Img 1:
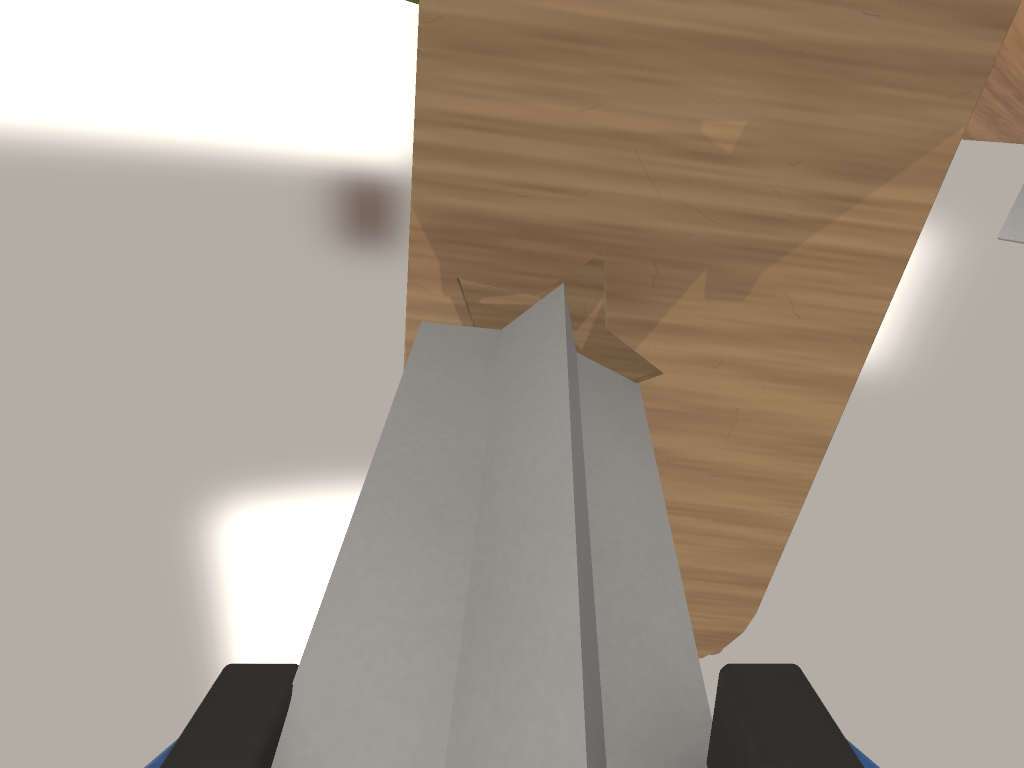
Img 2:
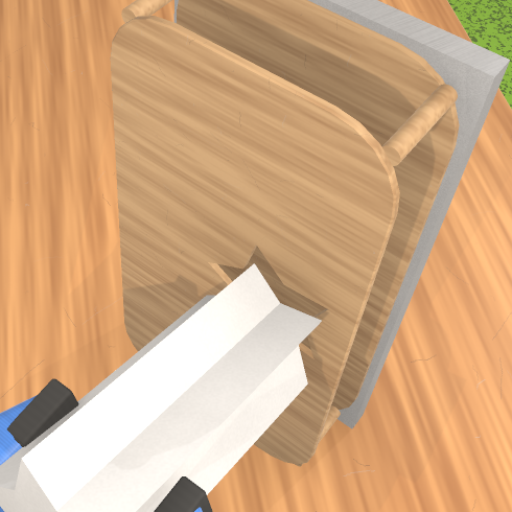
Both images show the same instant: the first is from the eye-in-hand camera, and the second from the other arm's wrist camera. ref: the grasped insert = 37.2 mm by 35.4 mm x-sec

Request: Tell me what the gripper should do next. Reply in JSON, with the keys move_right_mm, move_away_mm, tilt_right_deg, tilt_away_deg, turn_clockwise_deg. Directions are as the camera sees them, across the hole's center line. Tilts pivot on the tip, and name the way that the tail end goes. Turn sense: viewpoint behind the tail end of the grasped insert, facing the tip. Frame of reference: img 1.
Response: {"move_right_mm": 4.5, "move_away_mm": -0.6, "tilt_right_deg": 3, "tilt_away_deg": -13, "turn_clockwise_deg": 7}
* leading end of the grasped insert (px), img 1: [522, 381]
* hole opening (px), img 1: [546, 359]
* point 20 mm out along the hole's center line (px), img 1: [552, 409]
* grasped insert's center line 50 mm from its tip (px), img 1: [501, 704]
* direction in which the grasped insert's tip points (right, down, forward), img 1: [0.05, -0.62, 0.79]
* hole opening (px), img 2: [268, 301]
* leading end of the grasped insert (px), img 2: [264, 326]
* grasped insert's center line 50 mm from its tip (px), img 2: [149, 434]
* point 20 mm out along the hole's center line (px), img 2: [225, 348]
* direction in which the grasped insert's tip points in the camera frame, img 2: [0.61, -0.43, 0.67]
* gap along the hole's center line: 8.2 mm
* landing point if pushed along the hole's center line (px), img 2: [281, 307]
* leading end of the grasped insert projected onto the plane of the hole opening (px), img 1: [522, 363]

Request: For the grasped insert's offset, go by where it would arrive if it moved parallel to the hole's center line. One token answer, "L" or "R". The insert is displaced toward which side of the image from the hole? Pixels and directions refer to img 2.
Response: R

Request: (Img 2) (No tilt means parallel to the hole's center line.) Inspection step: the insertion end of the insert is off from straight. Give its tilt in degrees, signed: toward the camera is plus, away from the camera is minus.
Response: -13°
